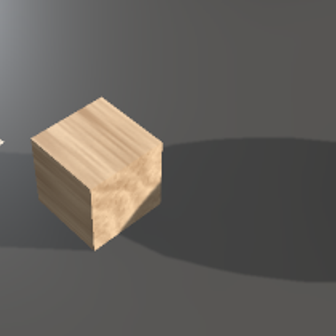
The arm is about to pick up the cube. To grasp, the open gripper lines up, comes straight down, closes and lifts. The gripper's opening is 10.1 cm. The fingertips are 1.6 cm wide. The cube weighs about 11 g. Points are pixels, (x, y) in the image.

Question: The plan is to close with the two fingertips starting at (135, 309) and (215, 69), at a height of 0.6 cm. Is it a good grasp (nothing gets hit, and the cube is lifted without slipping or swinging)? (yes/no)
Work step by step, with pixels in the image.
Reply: Way in: clear.
The fingers overlap it by 2.0 cm from their tips.
They only catch its edge, so the first finger pushes it aside.
Answer: no
